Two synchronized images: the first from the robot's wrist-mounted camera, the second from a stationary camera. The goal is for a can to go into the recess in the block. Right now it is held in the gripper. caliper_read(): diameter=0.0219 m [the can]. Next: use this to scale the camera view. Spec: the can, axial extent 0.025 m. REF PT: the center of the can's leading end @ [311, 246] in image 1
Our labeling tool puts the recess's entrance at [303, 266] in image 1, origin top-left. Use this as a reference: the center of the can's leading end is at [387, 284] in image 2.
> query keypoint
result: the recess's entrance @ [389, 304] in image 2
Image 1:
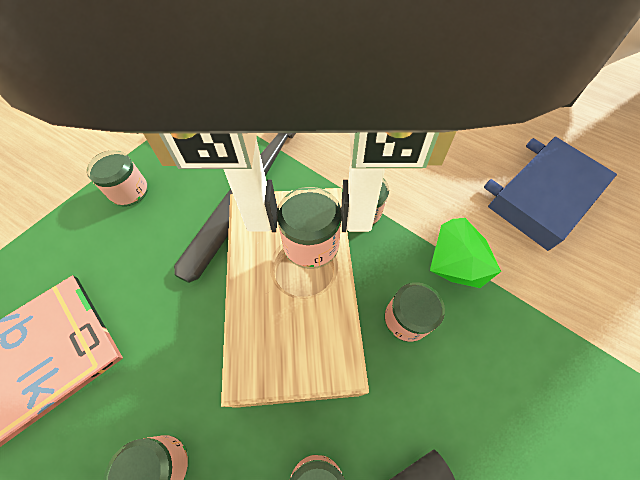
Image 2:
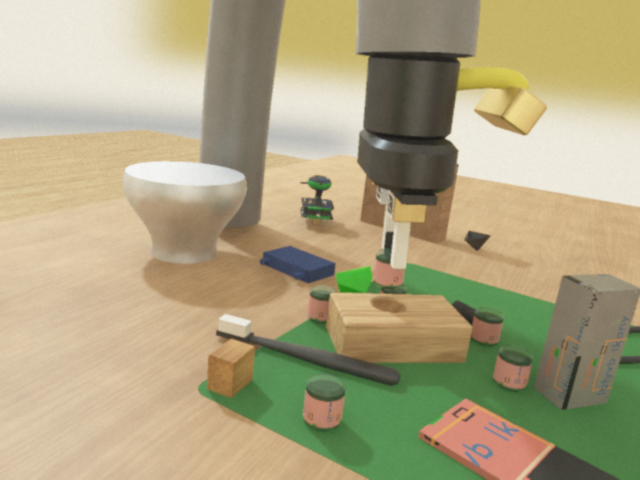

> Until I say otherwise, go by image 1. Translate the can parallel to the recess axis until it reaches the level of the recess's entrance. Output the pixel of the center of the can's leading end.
[311, 260]
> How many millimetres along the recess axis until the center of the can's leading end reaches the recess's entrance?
14.5 mm
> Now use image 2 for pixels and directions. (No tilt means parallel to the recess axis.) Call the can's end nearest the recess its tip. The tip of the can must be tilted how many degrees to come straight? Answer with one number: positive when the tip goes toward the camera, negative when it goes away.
+2.5°
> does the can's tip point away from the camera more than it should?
yes
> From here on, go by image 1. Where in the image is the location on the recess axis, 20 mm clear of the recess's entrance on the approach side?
[302, 245]
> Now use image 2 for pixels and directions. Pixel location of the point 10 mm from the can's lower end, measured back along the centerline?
[389, 272]
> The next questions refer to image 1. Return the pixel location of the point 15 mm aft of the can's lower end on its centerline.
[310, 225]
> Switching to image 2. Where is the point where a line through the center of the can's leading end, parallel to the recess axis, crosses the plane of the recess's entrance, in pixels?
[385, 302]
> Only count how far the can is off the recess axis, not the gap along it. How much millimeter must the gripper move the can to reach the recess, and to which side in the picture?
3.3 mm to the right
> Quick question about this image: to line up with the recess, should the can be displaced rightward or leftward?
It should be displaced rightward.
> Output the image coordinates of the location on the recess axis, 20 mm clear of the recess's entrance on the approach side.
[393, 279]
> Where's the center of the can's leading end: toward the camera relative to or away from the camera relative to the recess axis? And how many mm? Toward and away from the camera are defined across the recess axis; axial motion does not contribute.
away, 2.5 mm
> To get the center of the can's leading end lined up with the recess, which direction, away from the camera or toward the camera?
toward
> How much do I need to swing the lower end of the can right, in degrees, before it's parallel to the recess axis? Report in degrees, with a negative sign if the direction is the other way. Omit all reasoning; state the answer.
-2.4
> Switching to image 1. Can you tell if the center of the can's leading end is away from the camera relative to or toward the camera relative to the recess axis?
away
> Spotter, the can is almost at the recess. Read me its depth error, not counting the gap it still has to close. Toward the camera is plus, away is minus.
-2.4 mm
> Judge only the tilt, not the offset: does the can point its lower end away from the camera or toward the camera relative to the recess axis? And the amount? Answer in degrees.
toward, 3.1 deg
